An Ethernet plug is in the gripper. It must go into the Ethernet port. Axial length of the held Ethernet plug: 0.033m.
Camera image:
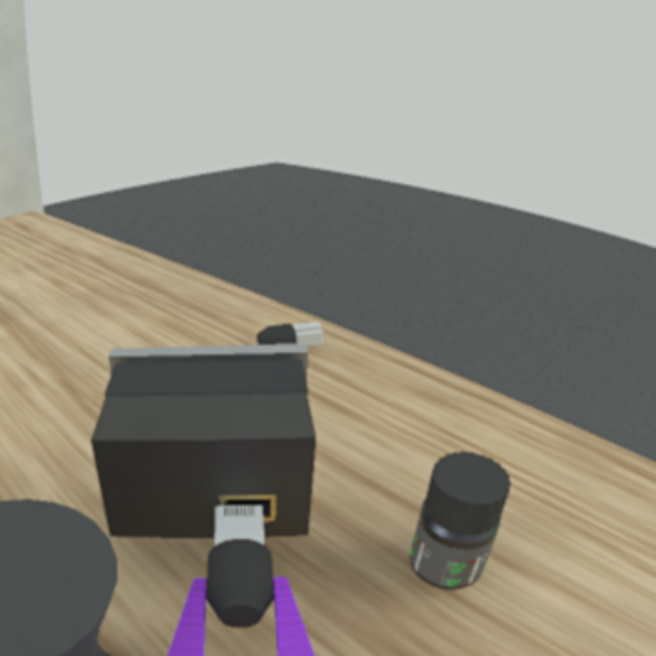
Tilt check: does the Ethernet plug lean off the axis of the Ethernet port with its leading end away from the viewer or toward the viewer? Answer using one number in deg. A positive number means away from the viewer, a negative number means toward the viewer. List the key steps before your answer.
If it were straight, the Ethernet plug would be seen about 44° from end-on
It's seen about 44° from end-on
Its rear end leans 44 - 44 = 0°
Final answer: 0
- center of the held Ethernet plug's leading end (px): (239, 514)
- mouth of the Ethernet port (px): (247, 508)
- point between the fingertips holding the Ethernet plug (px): (240, 582)
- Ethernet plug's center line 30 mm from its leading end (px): (240, 606)
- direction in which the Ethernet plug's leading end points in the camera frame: [0.03, -0.45, 0.89]
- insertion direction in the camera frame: [0.03, -0.45, 0.89]
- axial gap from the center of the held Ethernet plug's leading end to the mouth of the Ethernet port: 1.4 mm
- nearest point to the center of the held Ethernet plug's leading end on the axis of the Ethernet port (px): (248, 512)
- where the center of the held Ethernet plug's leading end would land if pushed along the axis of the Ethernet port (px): (239, 511)
